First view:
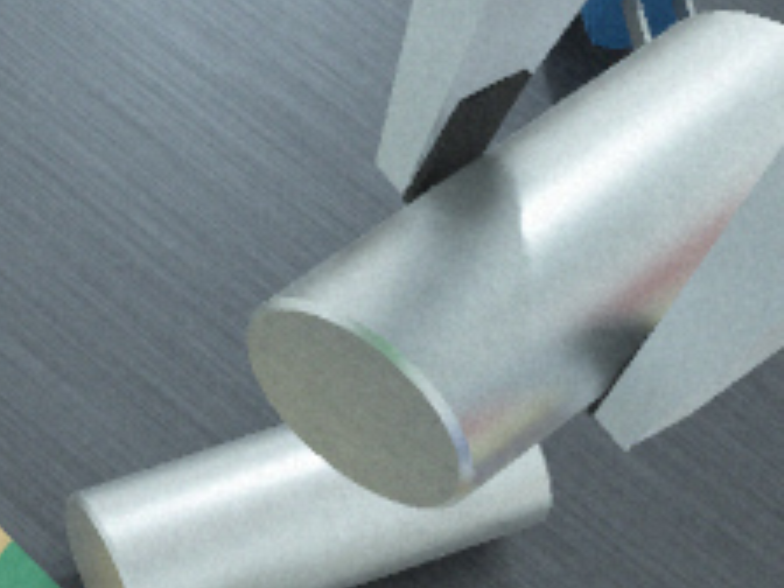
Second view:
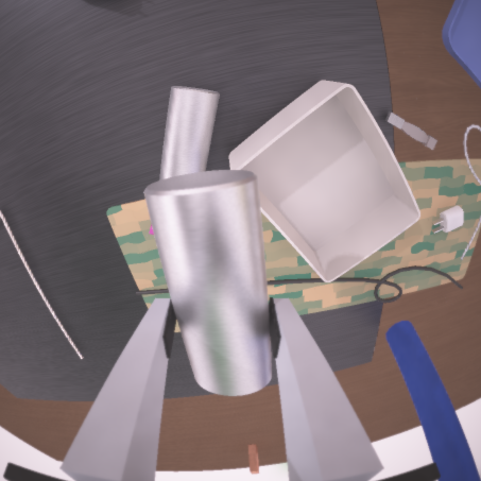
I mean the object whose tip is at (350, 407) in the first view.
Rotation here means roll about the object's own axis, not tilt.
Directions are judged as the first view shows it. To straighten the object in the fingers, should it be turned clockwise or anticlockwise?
clockwise
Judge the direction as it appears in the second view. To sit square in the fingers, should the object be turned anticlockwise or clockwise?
anticlockwise
